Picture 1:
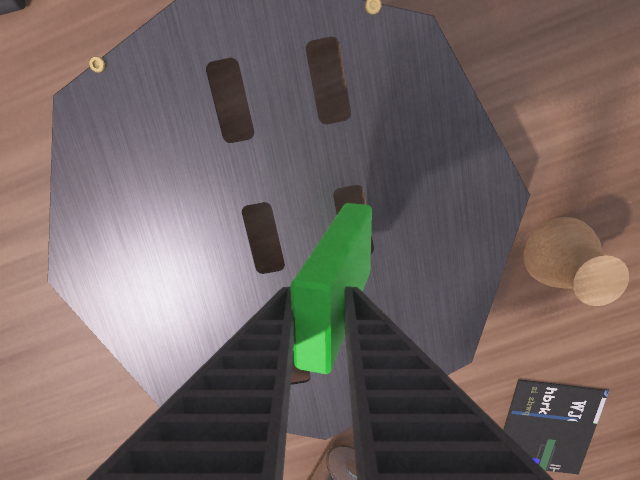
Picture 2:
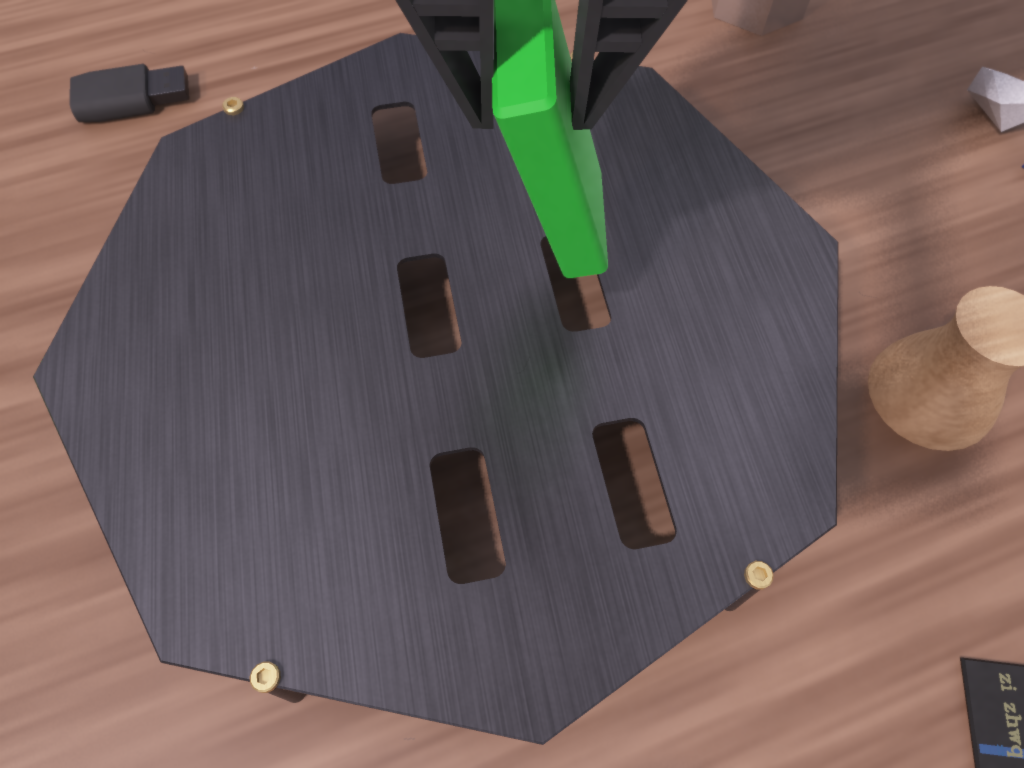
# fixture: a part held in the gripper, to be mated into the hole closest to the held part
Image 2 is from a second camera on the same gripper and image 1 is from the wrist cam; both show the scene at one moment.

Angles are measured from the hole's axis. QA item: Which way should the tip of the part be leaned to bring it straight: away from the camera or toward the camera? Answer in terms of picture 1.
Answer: The tip should be leaned 4° away from the camera.

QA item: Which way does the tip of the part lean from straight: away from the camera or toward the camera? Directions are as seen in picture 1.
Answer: The tip leans 4° toward the camera.

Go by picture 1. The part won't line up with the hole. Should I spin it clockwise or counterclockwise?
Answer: Spin it 11° counterclockwise.

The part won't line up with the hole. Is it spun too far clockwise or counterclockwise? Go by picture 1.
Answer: It's spun 11° too far clockwise.

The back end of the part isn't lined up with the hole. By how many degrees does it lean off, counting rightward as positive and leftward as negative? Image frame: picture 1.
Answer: -16°

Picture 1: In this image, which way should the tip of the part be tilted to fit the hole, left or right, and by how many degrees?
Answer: Left, 16 degrees

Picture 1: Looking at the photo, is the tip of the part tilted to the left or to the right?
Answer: To the right.
